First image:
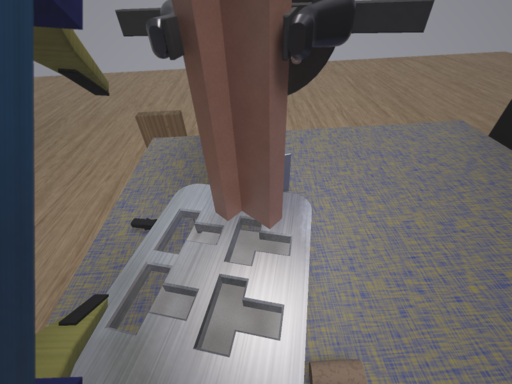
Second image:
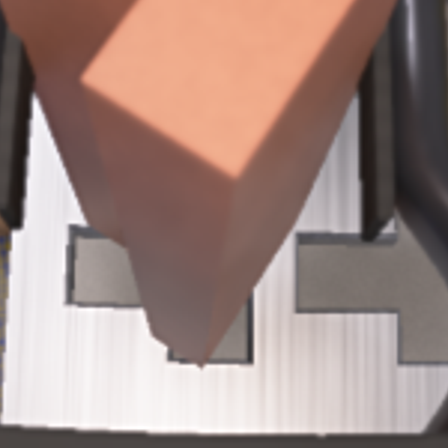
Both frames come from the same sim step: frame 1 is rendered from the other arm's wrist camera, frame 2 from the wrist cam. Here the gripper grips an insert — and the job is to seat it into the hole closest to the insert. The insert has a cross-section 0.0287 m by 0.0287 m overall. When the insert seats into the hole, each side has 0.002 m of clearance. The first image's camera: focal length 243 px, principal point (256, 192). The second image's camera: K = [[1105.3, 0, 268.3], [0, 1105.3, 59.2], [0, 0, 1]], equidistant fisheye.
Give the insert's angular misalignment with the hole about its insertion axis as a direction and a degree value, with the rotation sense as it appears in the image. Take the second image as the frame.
clockwise 31.4 deg
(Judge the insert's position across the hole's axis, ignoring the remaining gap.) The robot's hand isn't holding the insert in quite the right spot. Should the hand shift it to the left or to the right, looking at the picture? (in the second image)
It should shift it to the left.
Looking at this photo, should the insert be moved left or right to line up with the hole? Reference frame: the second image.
It should be moved left.
